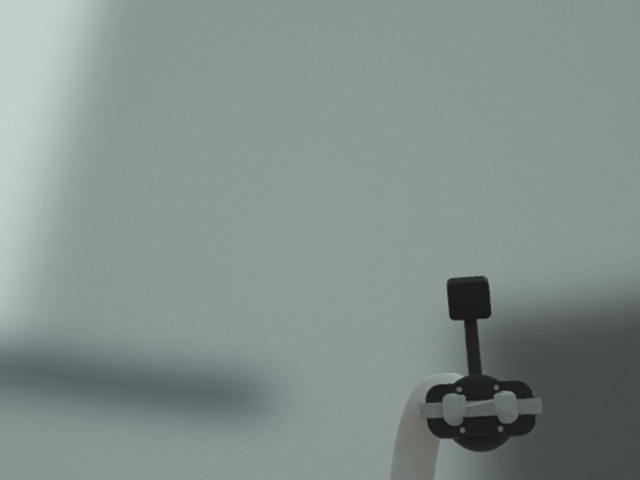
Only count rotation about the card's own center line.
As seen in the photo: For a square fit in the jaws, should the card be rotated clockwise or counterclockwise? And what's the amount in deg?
Clockwise, 8.4°
